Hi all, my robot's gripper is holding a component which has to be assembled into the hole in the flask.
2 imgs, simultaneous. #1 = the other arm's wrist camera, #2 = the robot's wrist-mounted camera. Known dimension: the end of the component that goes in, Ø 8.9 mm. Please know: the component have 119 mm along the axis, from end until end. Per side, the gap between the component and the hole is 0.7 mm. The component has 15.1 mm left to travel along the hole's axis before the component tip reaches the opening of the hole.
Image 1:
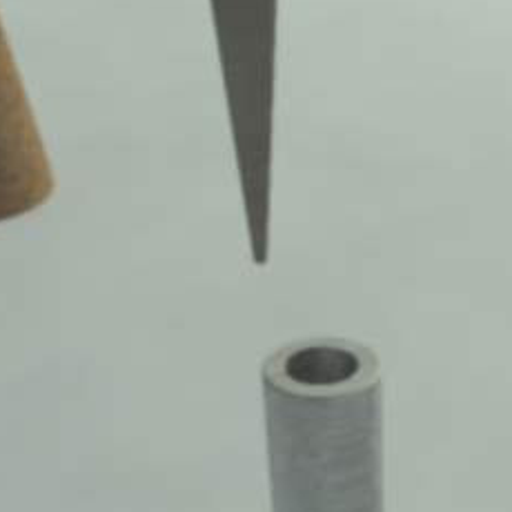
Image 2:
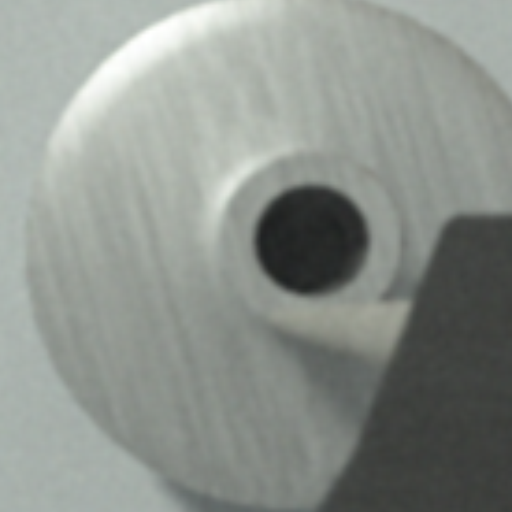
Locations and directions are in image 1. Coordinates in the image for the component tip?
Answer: x=260, y=259

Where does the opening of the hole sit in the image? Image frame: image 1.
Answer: x=321, y=365

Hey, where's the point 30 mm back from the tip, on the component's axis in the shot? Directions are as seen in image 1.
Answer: x=247, y=60

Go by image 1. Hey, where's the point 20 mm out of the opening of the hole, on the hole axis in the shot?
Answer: x=315, y=226

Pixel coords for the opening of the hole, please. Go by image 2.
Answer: x=312, y=240

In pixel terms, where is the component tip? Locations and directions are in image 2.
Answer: x=279, y=320

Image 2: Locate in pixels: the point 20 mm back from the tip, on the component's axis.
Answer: x=371, y=333

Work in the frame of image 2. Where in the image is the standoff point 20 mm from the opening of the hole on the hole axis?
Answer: x=317, y=236

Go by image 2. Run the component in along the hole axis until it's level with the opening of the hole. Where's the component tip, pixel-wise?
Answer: x=278, y=317

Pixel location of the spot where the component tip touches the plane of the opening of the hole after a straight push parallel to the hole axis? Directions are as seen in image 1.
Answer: x=268, y=361

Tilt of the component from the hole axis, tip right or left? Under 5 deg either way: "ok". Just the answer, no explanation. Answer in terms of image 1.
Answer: ok

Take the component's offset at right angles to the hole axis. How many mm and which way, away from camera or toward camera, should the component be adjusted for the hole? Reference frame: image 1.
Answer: 1.8 mm toward the camera.

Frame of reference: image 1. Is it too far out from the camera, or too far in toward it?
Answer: Too far out from the camera, 1.8 mm.

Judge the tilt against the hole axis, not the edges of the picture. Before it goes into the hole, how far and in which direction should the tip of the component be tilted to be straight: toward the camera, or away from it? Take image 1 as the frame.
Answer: 19° toward the camera

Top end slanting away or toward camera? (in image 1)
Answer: toward

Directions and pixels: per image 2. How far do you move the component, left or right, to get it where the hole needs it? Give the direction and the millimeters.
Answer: 2.9 mm right

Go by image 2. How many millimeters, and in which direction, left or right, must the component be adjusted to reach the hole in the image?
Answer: 2.9 mm, right
